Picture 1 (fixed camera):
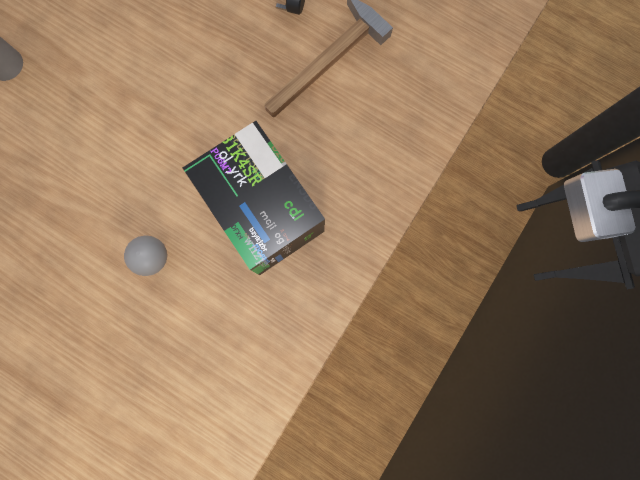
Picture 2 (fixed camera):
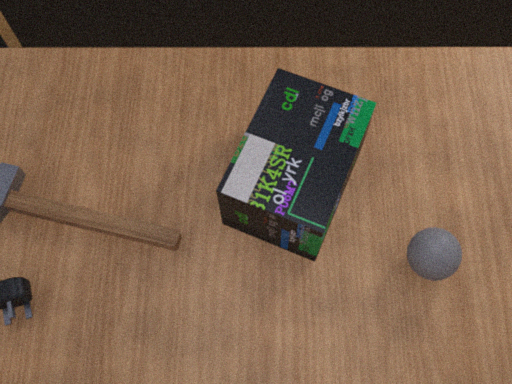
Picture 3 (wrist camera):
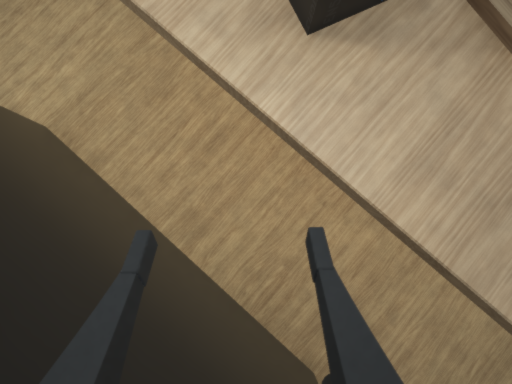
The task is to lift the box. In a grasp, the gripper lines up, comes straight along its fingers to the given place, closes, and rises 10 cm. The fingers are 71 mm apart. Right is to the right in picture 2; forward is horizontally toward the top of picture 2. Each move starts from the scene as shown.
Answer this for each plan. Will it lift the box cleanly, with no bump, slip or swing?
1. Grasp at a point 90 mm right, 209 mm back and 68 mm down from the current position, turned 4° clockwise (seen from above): No
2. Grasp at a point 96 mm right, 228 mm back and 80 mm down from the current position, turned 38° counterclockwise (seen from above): No
